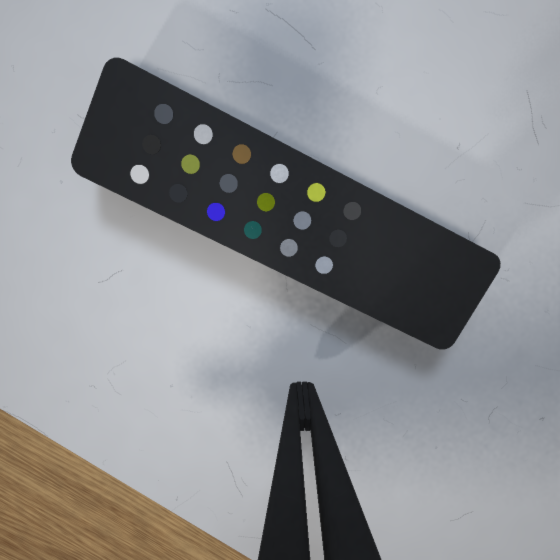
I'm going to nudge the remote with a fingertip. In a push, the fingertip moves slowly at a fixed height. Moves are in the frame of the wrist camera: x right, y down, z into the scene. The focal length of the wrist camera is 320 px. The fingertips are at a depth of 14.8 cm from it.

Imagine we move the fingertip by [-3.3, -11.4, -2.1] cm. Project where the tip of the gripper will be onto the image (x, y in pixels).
[221, 119]

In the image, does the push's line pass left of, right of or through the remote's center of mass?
Left of it

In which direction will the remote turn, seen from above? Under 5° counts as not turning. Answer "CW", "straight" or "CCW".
CW
